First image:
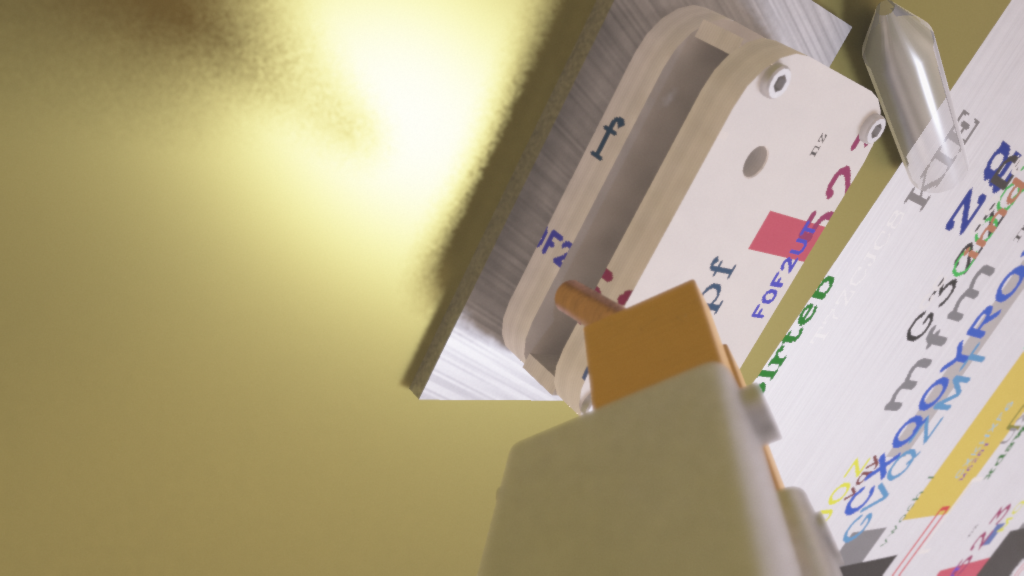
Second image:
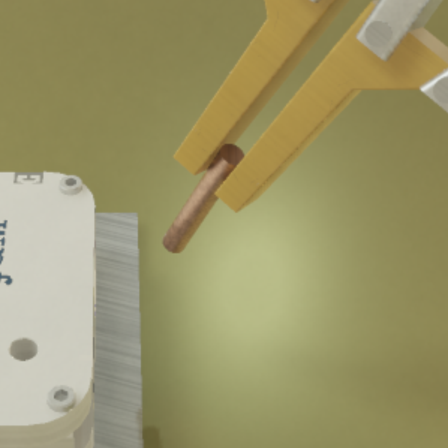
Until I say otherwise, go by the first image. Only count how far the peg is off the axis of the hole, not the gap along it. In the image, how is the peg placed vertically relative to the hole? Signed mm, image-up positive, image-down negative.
-33 mm
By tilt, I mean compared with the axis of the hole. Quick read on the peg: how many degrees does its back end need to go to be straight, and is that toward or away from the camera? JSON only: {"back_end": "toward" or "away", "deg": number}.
{"back_end": "away", "deg": 21}
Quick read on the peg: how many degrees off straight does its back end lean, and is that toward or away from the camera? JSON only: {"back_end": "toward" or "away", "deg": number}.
{"back_end": "toward", "deg": 21}
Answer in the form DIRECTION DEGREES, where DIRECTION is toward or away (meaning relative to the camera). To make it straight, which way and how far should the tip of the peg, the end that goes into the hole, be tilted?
toward 21
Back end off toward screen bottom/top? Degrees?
Toward screen top, 8°
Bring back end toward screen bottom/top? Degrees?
Toward screen bottom, 8°
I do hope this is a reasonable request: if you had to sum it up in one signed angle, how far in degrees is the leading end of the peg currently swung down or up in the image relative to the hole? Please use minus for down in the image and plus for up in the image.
-8°
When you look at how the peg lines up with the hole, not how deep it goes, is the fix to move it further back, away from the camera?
Yes
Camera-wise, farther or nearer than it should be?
Nearer
